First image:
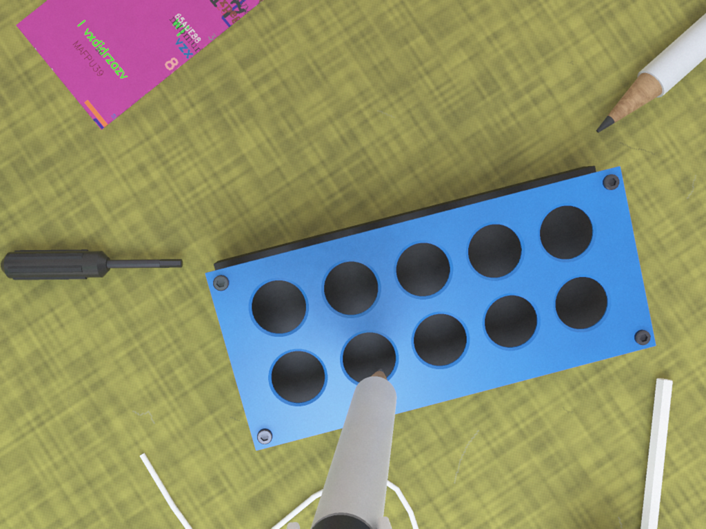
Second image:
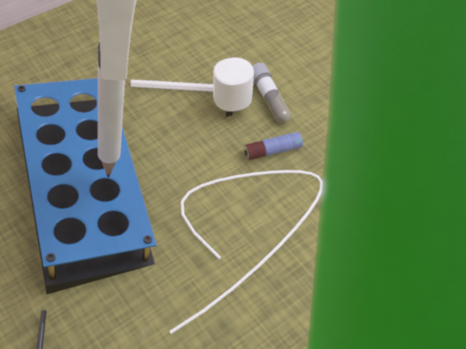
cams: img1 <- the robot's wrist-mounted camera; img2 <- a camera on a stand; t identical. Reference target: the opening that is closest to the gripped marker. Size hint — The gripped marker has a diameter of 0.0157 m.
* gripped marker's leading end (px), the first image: x=380, y=370
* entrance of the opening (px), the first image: x=369, y=359
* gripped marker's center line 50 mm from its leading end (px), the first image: x=371, y=412
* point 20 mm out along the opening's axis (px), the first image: x=372, y=372
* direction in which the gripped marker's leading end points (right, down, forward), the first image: [0.10, -0.13, 0.99]
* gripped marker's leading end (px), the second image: x=108, y=177
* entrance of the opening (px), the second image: x=104, y=189
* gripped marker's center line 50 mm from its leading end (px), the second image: x=109, y=142
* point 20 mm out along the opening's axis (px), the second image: x=105, y=173
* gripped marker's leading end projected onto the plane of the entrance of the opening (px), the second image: x=108, y=185
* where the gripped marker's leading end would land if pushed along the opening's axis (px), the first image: x=378, y=364

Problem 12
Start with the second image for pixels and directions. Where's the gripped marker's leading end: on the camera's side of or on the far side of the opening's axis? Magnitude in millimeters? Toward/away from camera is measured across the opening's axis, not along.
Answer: far side, 3.9 mm

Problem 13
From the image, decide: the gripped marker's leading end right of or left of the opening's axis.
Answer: right

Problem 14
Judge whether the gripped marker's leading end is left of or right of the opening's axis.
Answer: right

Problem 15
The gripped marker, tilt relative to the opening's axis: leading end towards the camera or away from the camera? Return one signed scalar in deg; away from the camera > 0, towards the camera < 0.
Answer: 8

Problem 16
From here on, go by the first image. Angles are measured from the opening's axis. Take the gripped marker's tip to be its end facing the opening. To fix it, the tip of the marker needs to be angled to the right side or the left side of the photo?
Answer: It needs to be angled to the left side.
